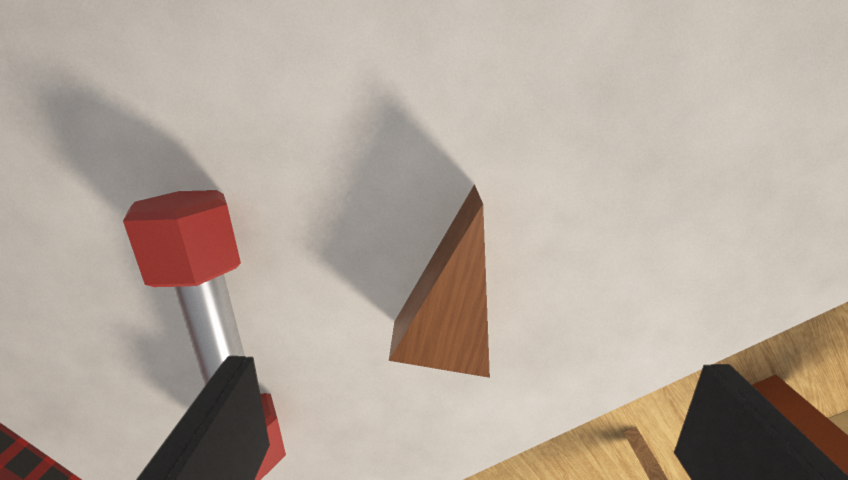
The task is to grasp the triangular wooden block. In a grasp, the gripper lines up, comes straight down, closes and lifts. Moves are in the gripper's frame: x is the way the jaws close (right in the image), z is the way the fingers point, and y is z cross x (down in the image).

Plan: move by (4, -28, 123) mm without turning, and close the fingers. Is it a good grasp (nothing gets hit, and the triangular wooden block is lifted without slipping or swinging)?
No

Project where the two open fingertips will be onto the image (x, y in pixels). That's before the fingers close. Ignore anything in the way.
(366, 157) and (551, 159)

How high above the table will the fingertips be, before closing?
19 mm

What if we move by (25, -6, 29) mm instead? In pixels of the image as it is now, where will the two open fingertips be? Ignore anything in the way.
(394, 305) and (721, 310)

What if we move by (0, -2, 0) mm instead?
(261, 395) and (688, 403)

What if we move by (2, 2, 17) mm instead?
(300, 356) and (653, 362)

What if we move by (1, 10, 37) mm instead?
(319, 337) and (608, 342)

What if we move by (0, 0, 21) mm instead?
(294, 341) and (637, 347)
